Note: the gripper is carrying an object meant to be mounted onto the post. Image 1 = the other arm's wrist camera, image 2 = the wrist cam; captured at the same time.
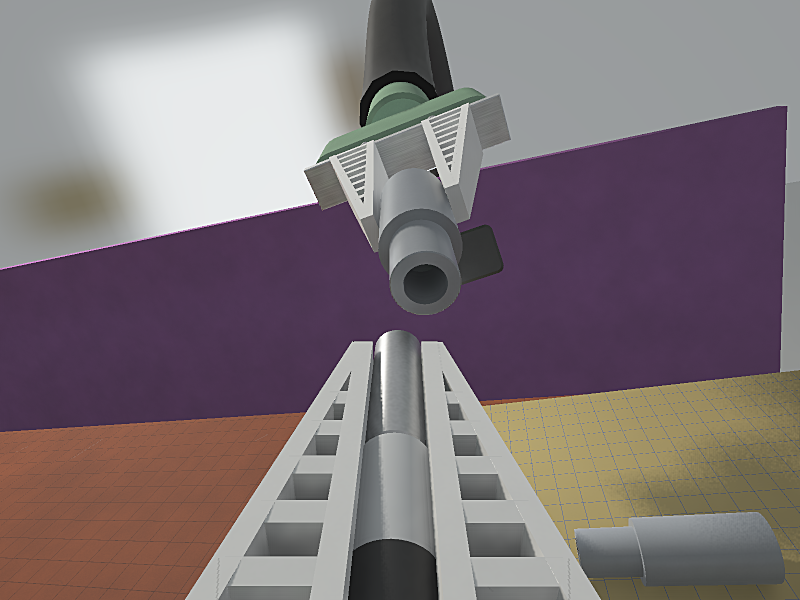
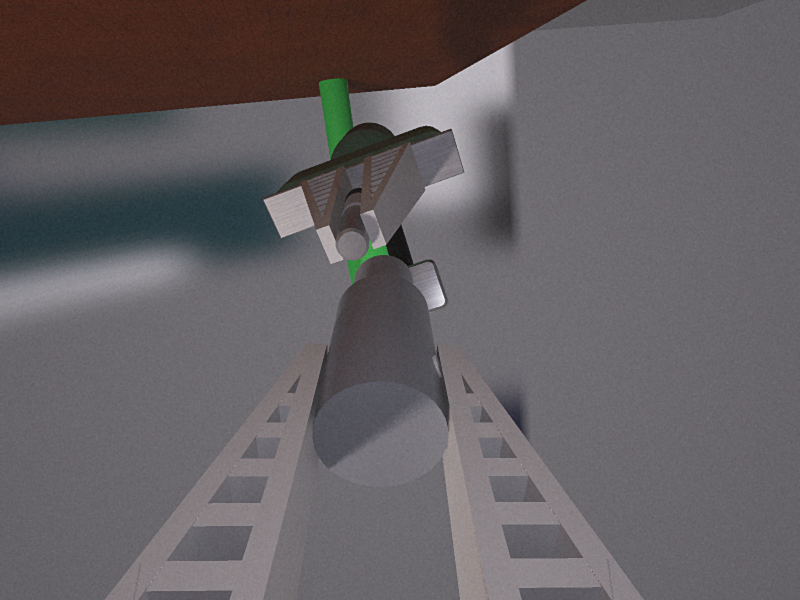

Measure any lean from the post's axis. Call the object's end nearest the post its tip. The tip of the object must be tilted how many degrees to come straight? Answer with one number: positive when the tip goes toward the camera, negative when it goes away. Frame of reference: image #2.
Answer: -3.0°
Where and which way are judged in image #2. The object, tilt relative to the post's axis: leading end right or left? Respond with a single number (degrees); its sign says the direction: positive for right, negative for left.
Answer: 0.7
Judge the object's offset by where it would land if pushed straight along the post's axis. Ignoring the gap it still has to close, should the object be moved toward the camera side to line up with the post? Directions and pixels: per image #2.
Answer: Yes
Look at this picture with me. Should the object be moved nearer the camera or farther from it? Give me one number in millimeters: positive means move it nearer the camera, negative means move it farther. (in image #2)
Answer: +7.0 mm
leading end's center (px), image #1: (425, 284)
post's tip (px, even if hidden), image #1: (398, 347)
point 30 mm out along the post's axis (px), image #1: (399, 291)
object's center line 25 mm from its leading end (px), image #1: (419, 244)
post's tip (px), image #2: (352, 245)
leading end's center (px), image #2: (383, 282)
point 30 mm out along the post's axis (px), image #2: (346, 279)
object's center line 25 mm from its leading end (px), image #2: (382, 323)
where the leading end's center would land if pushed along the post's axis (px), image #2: (383, 269)
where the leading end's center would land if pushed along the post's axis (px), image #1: (427, 306)
